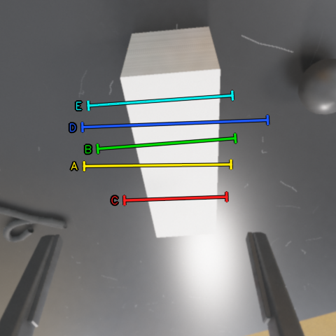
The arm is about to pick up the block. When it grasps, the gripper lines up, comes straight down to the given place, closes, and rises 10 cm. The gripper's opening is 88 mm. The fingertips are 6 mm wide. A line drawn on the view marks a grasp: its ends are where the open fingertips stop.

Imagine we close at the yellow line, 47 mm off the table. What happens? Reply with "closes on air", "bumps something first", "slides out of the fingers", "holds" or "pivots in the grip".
holds
